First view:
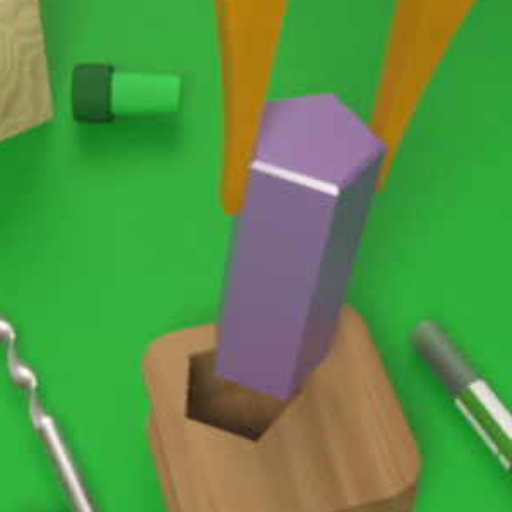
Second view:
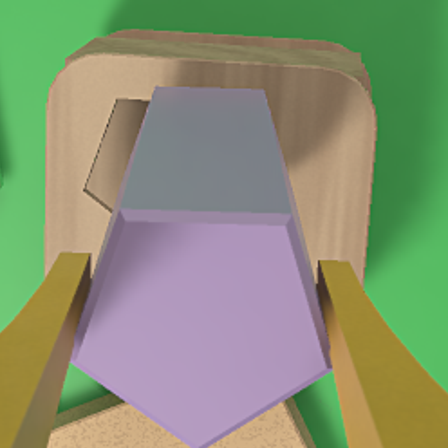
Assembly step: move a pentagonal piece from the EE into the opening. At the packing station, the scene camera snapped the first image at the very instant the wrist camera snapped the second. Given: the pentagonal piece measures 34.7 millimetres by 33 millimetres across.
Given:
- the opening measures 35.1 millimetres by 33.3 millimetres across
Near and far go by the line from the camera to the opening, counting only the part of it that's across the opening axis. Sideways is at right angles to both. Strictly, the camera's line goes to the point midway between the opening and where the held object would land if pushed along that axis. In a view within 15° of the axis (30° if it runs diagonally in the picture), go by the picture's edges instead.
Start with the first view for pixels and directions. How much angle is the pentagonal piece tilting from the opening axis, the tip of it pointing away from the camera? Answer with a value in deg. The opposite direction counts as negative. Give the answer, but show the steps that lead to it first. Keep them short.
If it were straight, the pentagonal piece would be seen about 34° from end-on
It's seen about 37° from end-on
Its rear end leans 37 - 34 = 3° away from the camera, so its tip points toward the camera
=> -3
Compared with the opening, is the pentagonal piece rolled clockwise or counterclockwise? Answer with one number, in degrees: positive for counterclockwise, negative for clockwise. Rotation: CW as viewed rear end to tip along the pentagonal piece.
+1
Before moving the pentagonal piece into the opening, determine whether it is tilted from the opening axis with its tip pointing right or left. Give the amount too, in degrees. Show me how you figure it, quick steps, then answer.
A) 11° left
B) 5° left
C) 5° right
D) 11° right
Tip at (265,350)
50 mm back along its center line: (290,238)
If it were straight, that would be at (272,242)
The difference has a component of 17.7 px right
At about 3.86 px/mm, that's 17.7 / 3.86 = 4.6 mm
Its rear end leans asin(4.6 / 50) = 5° that way, so its tip points left
=> B
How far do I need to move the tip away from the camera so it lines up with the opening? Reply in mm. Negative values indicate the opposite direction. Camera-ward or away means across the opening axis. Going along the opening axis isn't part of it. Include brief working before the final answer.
The first view: tip at (265,350), opening at (238,387)
The second view: tip at (207,158), opening at (165,171)
Let g be the gap along the axis, d the offset away from the first view's camera, and s the offset to the right in the first view
s ≈ 7.2 mm
In the first view it looks 10.8 mm out along the axis: 0.53 g + 0.85 d - 0.02 s = 10.8
In the second view it looks -6.3 mm out along the axis: 0.29 g - 0.95 d - 0.12 s = -6.3
Solving: g = 7.7 mm, d = 8.1 mm
=> -8.1
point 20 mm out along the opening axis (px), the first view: (240,348)
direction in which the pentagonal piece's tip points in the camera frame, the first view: [-0.09, 0.68, 0.73]
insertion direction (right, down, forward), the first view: [0.01, 0.65, 0.76]
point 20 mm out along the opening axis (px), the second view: (150,197)
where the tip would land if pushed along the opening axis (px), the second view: (211,149)
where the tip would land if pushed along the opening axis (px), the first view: (264,365)
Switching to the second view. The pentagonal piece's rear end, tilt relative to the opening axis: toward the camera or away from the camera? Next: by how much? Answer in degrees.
3° toward
